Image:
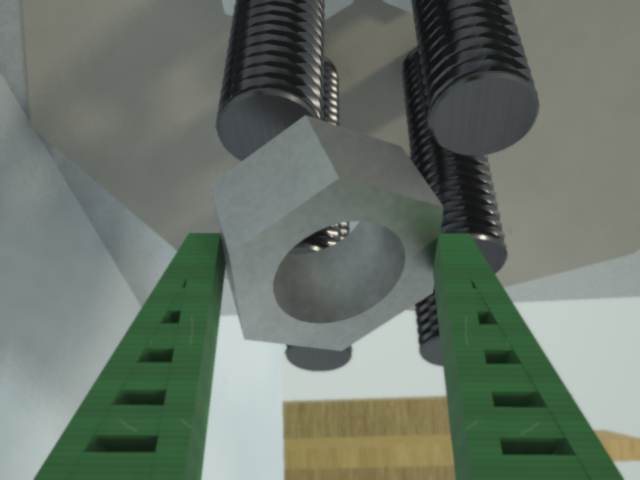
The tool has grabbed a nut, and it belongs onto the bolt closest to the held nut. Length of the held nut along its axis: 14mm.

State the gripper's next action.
Swing the nut's tail end 16° left and 11° away from the camera, pivoting on its leading end. Move the nut 6.3 mm left and 1.7 mm toward the camera. Then slide it straight on.
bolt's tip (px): (269, 134)
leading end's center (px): (310, 207)
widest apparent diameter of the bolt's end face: 99 px
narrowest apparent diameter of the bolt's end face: 73 px
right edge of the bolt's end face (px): (318, 137)
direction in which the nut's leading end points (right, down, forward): [-0.28, -0.64, 0.71]
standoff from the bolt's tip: 12.3 mm
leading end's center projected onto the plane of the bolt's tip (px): (311, 145)
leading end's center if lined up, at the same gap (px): (264, 196)
